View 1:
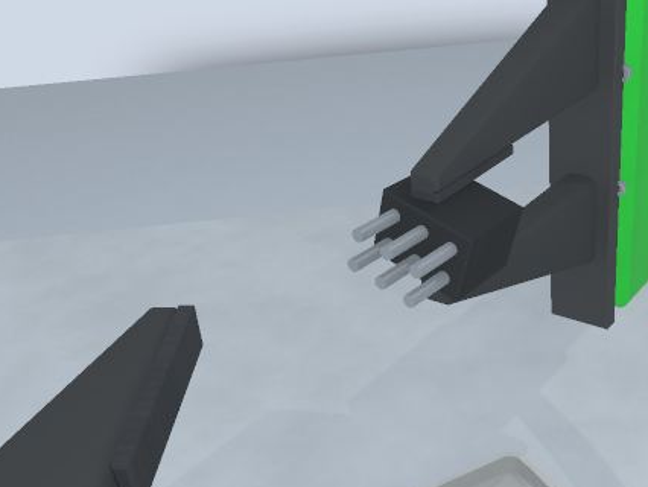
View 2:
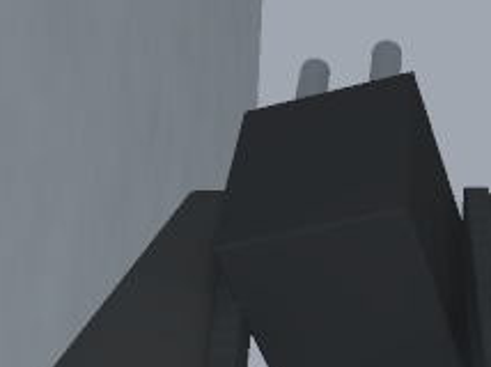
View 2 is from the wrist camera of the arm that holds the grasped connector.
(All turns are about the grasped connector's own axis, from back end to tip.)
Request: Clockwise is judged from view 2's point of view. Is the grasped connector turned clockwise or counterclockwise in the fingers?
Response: Counterclockwise
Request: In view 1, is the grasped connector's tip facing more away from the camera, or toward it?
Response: Toward
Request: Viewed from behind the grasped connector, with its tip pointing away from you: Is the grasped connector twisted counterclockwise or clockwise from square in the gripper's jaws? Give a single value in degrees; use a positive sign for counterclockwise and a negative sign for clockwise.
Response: 17
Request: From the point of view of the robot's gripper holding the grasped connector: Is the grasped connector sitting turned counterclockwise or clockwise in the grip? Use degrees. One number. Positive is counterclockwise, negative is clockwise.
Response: 17
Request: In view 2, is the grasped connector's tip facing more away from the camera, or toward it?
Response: Away
